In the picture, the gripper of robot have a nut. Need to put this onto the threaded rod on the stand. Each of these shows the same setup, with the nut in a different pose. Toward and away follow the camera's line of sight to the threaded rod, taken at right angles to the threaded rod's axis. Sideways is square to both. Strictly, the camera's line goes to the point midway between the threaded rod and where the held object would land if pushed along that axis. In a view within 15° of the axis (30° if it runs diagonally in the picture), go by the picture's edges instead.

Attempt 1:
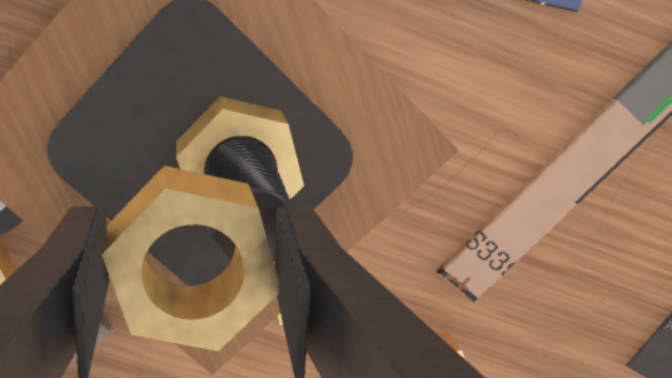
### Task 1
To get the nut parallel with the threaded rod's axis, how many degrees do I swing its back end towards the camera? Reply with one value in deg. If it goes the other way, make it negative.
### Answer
-1.3
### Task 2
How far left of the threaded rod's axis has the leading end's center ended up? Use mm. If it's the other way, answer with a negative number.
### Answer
12.0
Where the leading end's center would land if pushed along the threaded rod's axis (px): [188, 231]
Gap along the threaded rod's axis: 5.6 mm

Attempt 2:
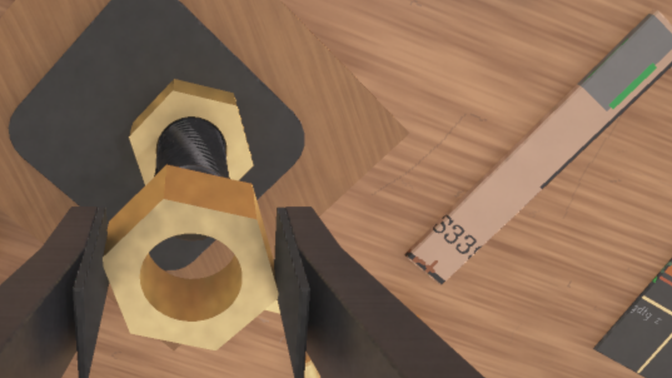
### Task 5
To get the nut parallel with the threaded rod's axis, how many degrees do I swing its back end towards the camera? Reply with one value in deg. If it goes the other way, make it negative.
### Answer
5.7
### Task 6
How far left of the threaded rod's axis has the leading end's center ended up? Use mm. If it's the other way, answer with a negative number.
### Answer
0.0
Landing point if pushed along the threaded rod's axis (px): [191, 212]
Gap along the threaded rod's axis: 13.0 mm

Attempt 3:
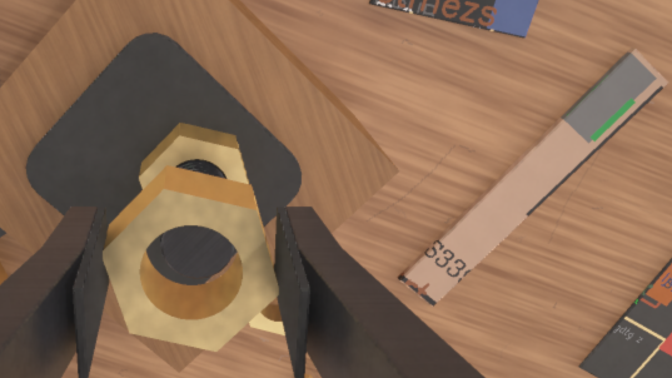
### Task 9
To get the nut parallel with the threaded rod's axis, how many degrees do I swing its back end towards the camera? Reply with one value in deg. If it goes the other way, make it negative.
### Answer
-1.2
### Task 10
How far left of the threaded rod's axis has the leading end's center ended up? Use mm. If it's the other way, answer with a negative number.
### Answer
1.1
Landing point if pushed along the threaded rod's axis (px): [191, 198]
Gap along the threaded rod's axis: 23.5 mm

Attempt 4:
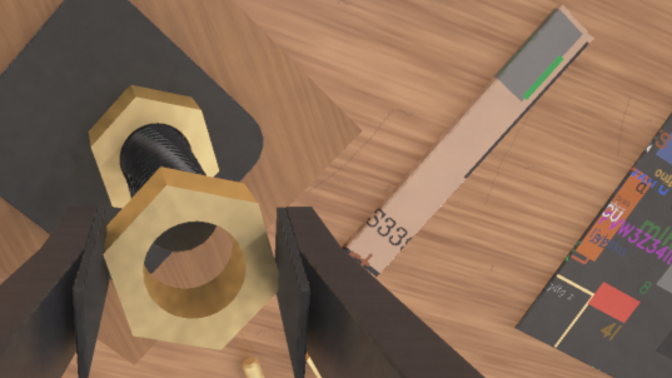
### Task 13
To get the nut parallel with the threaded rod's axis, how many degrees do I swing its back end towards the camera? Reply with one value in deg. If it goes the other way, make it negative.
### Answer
-5.6
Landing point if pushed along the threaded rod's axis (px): [179, 228]
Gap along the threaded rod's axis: 7.6 mm
